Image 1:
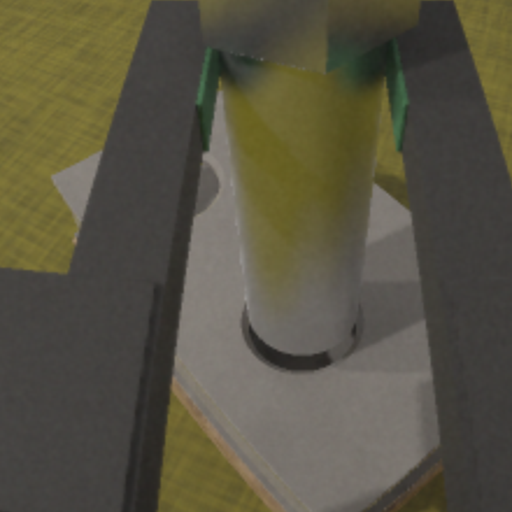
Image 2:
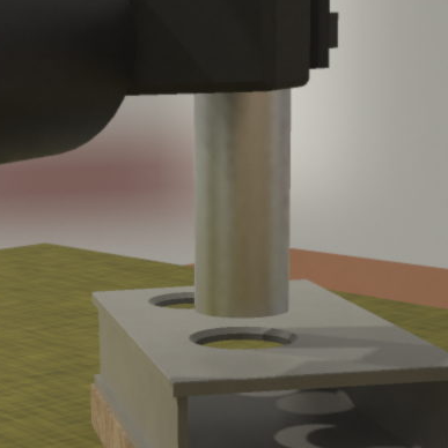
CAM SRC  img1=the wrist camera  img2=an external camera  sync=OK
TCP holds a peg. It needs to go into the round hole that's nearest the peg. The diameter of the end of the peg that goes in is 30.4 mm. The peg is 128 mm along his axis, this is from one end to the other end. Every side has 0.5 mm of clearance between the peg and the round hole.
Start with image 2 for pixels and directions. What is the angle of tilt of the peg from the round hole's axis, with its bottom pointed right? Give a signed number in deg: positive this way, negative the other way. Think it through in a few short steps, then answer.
Bottom at [241, 309]
50 mm back along its center line: [241, 158]
If it were straight, that would be at [240, 158]
The difference has a component of 1.0 px right
At about 3.18 px/mm, that's 1.0 / 3.18 = 0.3 mm
Its upper end leans asin(0.3 / 50) = 0° that way
Final answer: 0
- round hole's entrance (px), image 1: [302, 320]
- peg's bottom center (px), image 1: [302, 307]
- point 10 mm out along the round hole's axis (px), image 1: [302, 303]
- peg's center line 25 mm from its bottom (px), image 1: [302, 255]
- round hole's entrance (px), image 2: [242, 337]
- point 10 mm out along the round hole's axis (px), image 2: [242, 308]
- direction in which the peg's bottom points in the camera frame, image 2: [0.04, 0.98, 0.20]
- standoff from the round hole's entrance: 9.8 mm
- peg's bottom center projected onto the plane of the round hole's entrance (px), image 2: [241, 338]
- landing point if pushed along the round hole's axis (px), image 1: [302, 323]
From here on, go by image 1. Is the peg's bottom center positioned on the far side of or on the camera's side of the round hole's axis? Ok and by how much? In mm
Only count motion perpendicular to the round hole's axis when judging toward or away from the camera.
1.1 mm to the camera's side
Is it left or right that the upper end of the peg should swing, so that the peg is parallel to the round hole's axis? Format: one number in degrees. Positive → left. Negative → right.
0
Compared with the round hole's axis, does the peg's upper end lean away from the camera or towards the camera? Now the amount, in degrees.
1° away
